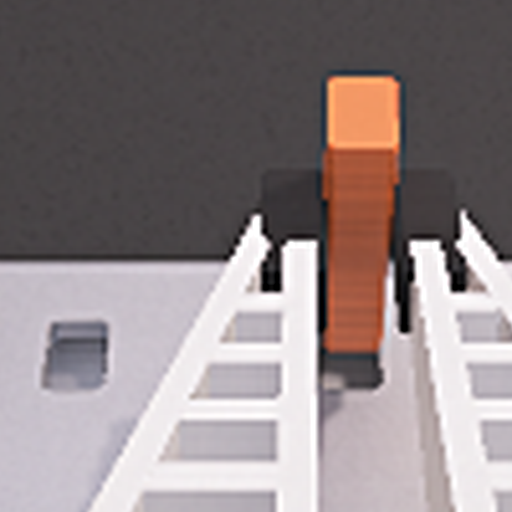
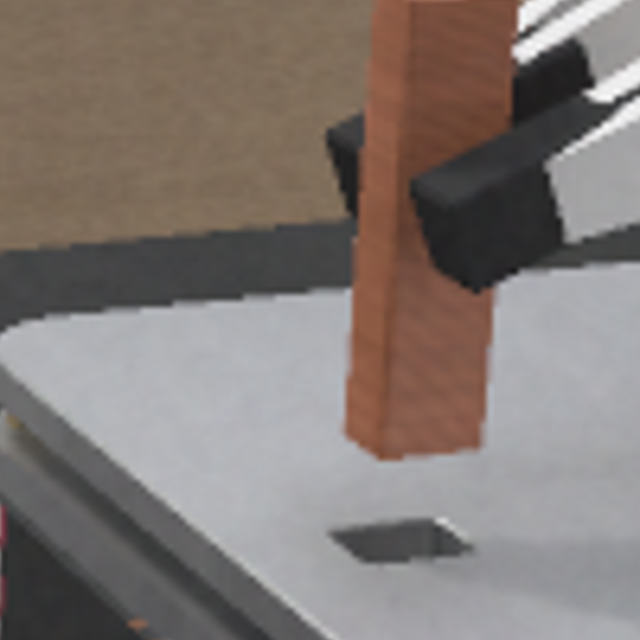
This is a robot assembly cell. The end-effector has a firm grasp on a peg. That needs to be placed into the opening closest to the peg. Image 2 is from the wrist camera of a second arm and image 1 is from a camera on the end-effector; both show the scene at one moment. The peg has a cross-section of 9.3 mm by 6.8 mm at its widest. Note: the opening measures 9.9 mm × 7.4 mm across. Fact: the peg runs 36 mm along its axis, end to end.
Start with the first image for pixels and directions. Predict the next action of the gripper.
It's lined up and straight, so slide it straight in.
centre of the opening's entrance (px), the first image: (349, 353)
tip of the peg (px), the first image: (352, 318)
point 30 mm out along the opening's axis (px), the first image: (356, 201)
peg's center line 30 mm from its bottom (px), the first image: (360, 152)
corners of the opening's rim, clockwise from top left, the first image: (319, 320), (378, 320), (380, 388), (319, 388)
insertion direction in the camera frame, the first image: [0.00, 0.63, 0.78]
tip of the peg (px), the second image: (412, 440)
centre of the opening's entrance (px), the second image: (403, 540)
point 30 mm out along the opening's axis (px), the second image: (432, 169)
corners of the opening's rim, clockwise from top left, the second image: (325, 530), (437, 517), (482, 550), (368, 564)
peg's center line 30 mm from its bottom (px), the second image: (441, 62)
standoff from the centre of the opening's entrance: 8.2 mm
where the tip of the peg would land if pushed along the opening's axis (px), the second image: (404, 539)
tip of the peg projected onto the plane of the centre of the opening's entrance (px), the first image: (350, 355)
